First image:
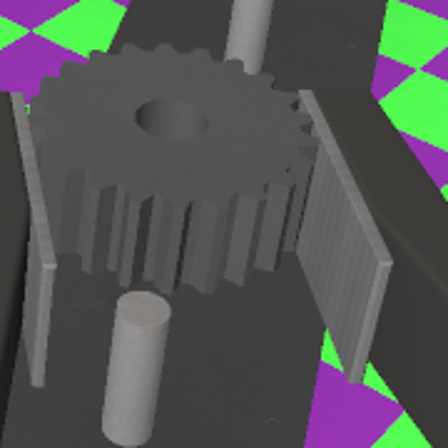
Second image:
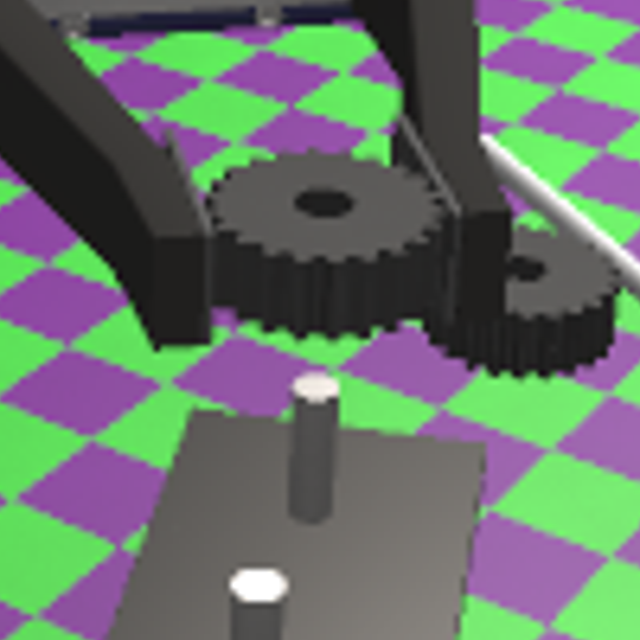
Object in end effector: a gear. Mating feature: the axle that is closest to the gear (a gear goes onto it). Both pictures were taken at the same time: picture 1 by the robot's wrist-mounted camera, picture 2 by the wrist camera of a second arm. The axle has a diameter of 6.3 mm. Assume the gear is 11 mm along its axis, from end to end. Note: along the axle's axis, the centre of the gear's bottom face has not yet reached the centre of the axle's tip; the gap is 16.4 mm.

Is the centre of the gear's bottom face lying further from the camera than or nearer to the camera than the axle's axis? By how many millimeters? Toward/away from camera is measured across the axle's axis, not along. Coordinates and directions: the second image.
0.0 mm
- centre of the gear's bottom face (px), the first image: (160, 202)
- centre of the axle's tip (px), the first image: (143, 308)
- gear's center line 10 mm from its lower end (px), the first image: (170, 130)
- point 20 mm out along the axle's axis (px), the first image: (162, 176)
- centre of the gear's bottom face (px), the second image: (320, 280)
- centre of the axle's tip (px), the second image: (316, 386)
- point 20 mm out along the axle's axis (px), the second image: (322, 256)
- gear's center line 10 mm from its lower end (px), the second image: (324, 213)
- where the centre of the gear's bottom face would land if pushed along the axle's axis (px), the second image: (315, 386)
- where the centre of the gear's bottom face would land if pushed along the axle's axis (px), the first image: (144, 308)
